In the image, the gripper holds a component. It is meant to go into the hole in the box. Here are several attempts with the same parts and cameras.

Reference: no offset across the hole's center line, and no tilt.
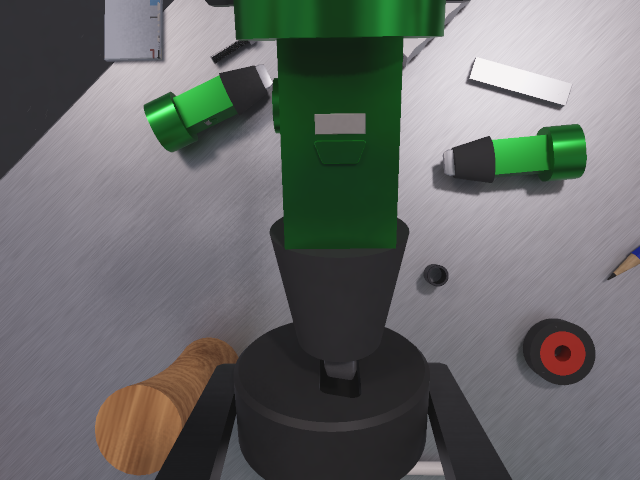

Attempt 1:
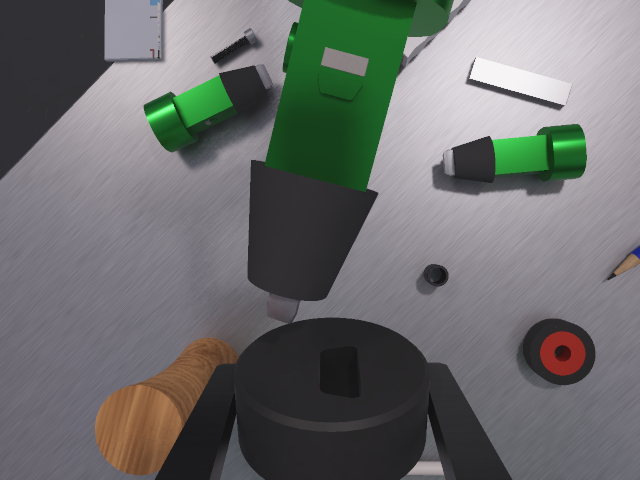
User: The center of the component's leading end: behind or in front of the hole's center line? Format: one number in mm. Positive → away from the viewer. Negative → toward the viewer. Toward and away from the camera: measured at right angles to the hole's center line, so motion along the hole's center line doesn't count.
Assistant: +4.3
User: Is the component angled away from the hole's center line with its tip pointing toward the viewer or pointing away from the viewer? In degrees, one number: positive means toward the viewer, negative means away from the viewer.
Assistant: +10.3
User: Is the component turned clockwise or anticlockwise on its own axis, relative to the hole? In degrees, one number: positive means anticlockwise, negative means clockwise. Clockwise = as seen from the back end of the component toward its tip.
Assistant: 0.0
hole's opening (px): (339, 370)
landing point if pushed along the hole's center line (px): (283, 360)
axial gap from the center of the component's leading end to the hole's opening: 11.4 mm

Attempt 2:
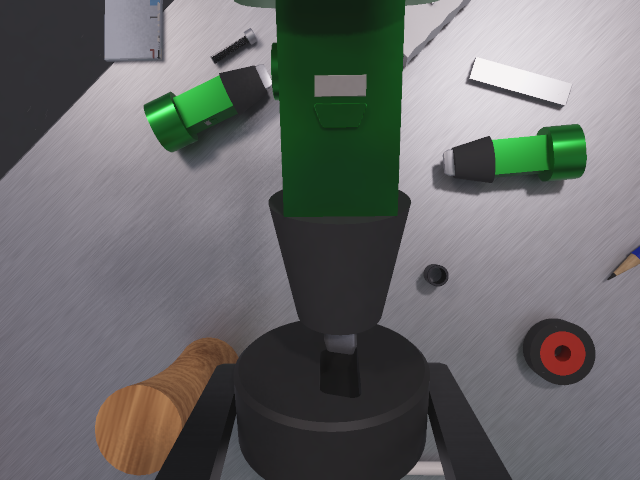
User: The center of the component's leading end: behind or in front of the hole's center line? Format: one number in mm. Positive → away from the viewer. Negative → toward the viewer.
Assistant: -0.1
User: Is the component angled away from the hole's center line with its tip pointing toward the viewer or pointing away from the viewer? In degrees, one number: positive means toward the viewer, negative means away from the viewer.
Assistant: +0.1
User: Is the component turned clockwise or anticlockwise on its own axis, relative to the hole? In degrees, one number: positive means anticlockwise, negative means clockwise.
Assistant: 0.0
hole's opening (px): (339, 370)
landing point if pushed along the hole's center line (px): (339, 370)
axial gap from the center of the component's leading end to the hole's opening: 7.8 mm

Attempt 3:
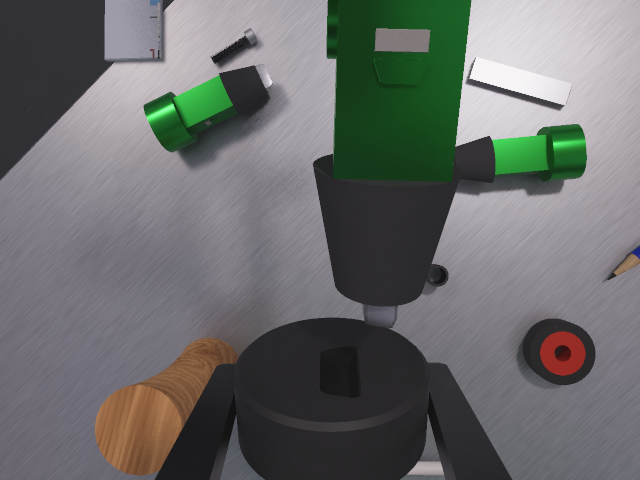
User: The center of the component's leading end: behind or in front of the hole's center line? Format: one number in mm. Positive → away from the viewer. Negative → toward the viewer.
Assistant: -0.8
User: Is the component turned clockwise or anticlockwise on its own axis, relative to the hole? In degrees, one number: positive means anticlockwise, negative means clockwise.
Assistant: -0.3
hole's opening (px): (339, 370)
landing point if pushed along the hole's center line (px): (374, 373)
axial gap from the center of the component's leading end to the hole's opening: 14.0 mm

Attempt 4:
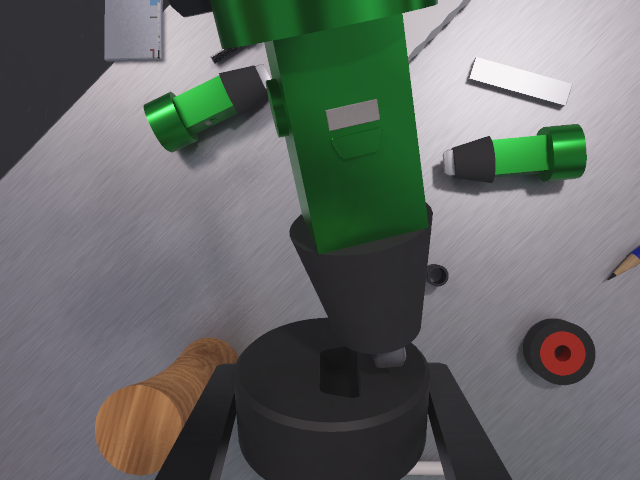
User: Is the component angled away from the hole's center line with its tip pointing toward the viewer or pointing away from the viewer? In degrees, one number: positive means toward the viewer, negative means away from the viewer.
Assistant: -4.1
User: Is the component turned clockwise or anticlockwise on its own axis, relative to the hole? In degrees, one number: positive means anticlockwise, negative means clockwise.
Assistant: +9.9
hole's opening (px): (339, 370)
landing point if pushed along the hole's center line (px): (381, 370)
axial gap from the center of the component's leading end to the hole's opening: 5.1 mm

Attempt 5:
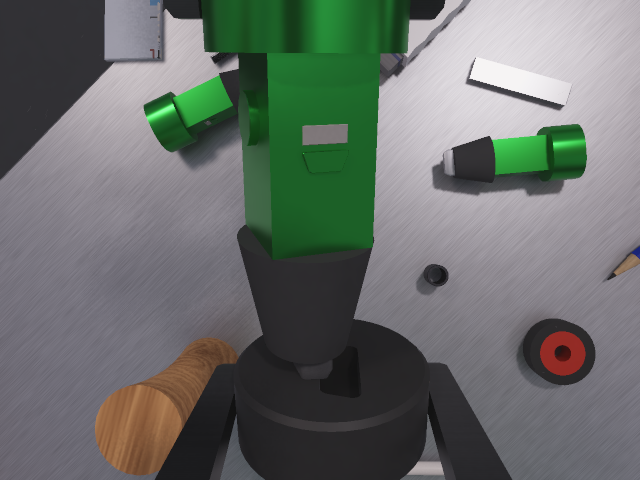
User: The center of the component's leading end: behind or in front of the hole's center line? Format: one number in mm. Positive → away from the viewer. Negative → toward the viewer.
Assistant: +2.6
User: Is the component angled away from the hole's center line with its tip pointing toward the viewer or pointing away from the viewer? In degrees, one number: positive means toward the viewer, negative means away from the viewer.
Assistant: +0.2
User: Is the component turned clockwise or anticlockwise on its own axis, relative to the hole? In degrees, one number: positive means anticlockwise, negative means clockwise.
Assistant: +20.7
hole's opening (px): (339, 370)
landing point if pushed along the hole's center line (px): (305, 363)
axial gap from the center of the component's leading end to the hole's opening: 0.2 mm

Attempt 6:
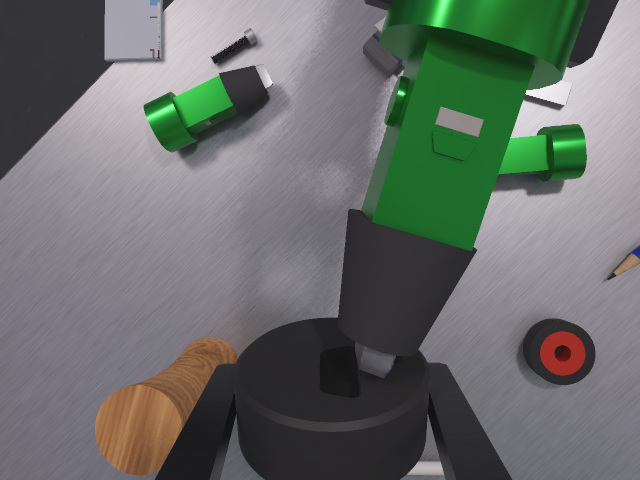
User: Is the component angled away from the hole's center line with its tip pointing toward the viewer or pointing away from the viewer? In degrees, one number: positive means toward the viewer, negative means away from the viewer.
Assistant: +12.5
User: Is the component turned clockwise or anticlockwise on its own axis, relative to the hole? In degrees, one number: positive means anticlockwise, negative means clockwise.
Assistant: 0.0
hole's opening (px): (339, 370)
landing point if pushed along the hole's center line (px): (368, 370)
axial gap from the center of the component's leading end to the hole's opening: 2.1 mm

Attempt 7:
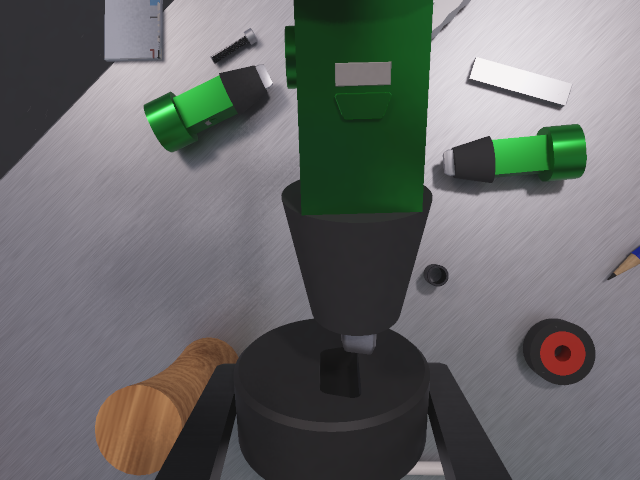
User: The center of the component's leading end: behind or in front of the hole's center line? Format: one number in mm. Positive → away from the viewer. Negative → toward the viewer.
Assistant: -3.4
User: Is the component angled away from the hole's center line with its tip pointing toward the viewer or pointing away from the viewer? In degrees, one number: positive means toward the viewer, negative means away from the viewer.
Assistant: -2.5
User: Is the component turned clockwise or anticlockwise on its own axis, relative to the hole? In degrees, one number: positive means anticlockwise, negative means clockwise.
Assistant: +2.1
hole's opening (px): (339, 370)
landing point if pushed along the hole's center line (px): (355, 380)
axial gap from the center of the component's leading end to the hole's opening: 10.2 mm
